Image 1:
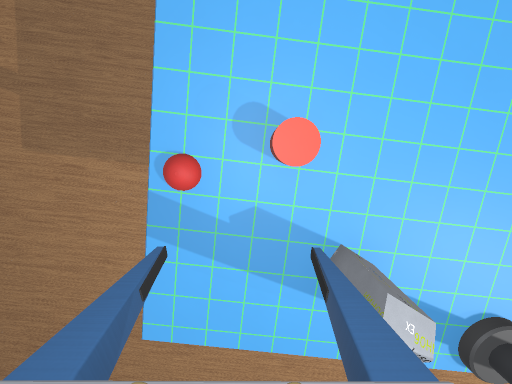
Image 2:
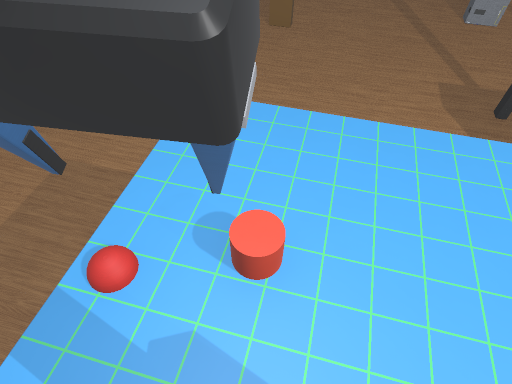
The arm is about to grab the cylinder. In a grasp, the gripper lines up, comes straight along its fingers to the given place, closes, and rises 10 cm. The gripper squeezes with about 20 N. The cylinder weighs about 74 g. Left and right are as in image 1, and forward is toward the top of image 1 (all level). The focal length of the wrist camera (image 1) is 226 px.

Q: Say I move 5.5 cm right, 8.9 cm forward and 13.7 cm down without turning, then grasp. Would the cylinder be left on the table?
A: Yes

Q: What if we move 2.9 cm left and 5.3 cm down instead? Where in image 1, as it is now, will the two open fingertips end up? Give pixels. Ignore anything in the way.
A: (155, 221) and (255, 221)

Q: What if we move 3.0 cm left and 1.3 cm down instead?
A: (123, 241) and (253, 242)

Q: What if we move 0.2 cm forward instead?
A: (166, 246) and (311, 247)

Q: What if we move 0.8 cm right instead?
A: (181, 250) and (325, 251)

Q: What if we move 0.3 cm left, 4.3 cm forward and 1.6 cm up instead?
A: (138, 169) and (317, 170)

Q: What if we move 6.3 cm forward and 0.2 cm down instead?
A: (160, 126) and (315, 127)

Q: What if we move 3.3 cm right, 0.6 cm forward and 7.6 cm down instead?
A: (239, 206) and (328, 207)

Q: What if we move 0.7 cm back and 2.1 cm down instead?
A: (180, 246) and (302, 247)
